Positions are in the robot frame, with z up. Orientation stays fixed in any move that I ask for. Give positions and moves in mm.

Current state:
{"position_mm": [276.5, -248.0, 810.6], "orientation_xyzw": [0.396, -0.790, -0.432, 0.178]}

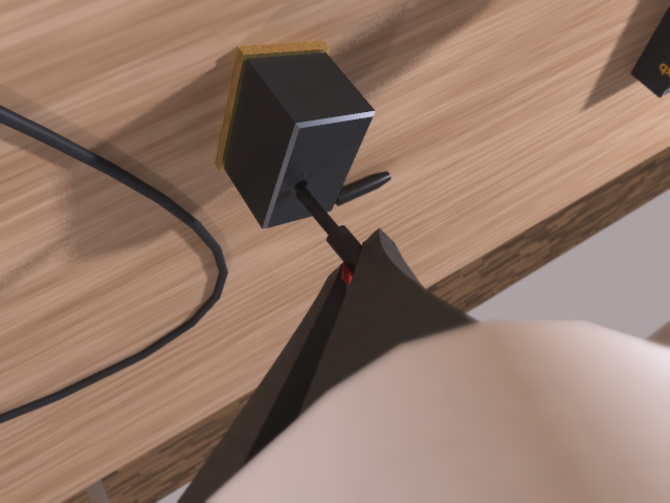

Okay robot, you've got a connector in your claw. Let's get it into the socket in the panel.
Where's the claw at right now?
[276.5, -248.0, 810.6]

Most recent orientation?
[0.396, -0.790, -0.432, 0.178]
